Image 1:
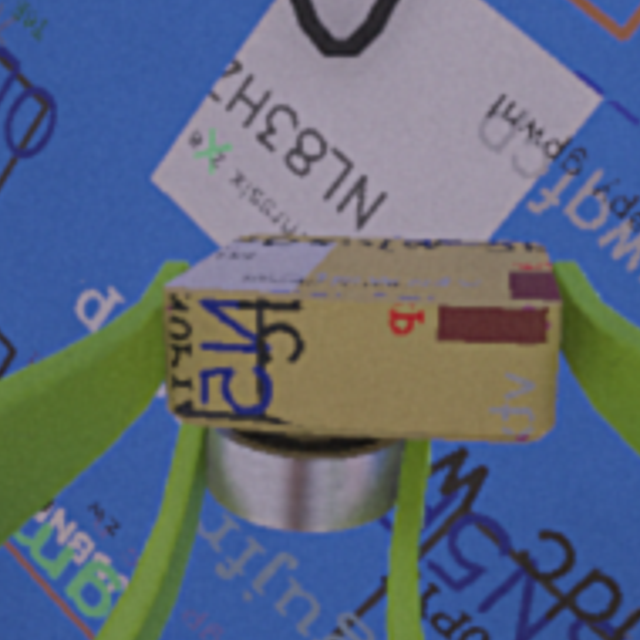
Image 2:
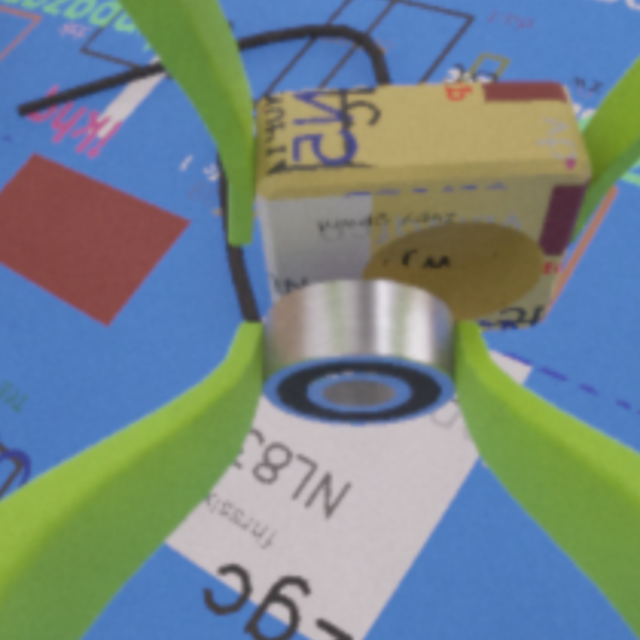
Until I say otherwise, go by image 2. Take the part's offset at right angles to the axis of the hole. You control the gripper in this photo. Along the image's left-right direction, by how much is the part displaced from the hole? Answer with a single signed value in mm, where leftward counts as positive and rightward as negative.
+14.9 mm
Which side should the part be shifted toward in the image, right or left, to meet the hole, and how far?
Right, 14.9 mm
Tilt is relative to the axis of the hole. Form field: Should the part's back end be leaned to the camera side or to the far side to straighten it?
The back end should be leaned 3° to the camera side.
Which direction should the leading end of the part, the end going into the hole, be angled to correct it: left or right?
left
